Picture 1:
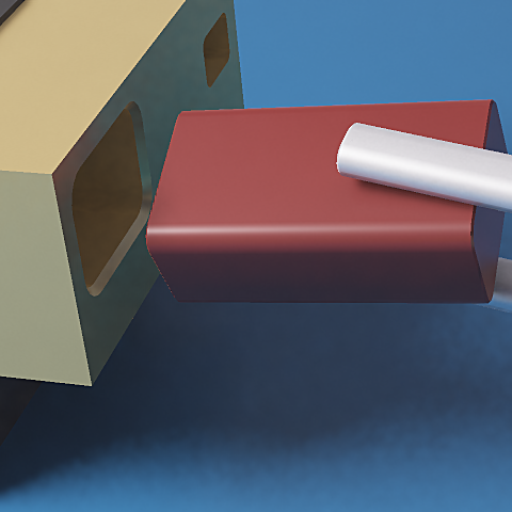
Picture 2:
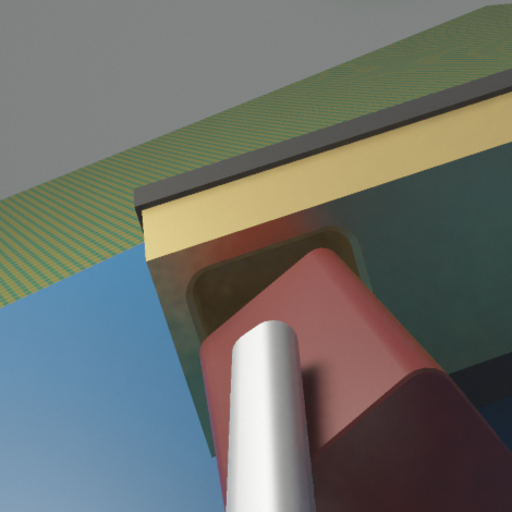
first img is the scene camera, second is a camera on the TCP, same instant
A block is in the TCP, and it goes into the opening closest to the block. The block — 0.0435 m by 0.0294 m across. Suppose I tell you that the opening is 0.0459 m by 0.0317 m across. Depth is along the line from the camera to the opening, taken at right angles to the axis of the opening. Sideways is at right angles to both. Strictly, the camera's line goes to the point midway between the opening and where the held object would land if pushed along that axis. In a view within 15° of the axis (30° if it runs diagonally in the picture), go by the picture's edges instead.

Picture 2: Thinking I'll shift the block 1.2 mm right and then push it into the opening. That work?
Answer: Not yet. Swing the block's tail end 6° to the far side, pivoting on its tip. Roll it 22° clockwise, as seen from its tail end. Then make that move, and guide it straight in.
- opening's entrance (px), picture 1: [114, 197]
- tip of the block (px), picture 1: [180, 206]
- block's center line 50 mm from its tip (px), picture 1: [370, 203]
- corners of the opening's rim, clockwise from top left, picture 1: [136, 100], [152, 205], [91, 298], [71, 187]
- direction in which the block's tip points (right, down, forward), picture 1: [-0.95, -0.02, 0.31]
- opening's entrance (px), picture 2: [283, 304]
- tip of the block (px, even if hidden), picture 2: [293, 337]
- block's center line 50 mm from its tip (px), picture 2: [338, 426]
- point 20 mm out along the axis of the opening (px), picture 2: [298, 336]
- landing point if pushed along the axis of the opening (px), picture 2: [280, 308]
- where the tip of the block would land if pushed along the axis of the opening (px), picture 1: [113, 201]
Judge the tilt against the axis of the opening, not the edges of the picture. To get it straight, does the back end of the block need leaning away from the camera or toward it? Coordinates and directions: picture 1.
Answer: Away from the camera
